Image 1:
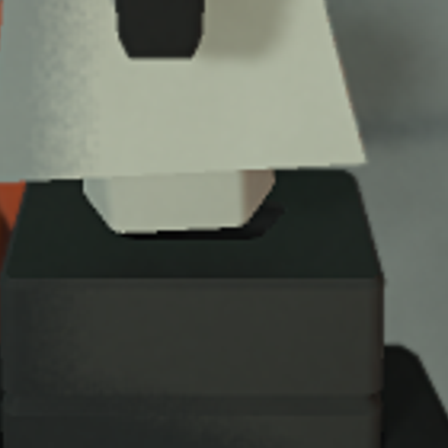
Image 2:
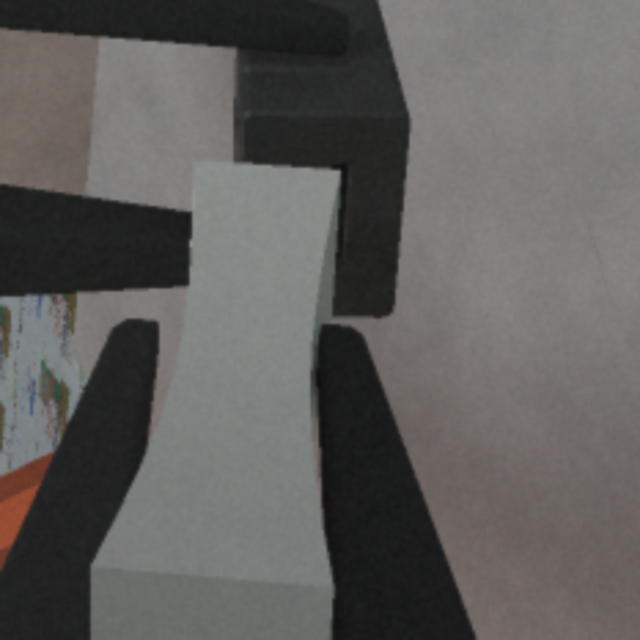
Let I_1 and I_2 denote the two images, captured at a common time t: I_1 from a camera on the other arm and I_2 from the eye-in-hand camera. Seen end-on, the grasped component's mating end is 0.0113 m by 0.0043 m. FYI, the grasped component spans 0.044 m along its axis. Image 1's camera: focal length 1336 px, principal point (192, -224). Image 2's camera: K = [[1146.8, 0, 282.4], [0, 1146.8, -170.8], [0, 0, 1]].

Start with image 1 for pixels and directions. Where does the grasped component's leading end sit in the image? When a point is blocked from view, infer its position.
(179, 209)
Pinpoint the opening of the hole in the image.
(192, 219)
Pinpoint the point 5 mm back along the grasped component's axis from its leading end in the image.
(174, 131)
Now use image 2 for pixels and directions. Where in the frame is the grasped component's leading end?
(267, 234)
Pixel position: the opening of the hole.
(320, 220)
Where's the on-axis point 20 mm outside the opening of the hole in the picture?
(340, 390)
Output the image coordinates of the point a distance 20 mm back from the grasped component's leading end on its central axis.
(247, 401)
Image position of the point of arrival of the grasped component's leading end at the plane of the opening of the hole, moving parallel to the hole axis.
(266, 212)
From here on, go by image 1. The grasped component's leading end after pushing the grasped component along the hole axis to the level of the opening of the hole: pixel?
(179, 259)
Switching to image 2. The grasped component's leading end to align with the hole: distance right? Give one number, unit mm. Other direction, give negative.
4.8
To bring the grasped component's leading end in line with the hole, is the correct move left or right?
right
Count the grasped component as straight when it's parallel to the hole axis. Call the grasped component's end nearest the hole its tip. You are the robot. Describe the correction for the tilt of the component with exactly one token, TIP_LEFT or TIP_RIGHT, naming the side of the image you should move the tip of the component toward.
TIP_LEFT
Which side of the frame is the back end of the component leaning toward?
Left
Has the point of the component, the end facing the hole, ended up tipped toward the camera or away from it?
Away from it
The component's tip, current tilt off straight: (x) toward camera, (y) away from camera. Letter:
y
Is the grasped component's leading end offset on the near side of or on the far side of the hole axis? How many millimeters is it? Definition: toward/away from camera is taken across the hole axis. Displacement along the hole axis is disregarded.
near side, 1.3 mm
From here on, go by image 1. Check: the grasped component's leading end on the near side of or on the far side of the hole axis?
near side
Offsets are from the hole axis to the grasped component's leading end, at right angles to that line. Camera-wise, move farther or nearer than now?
Farther
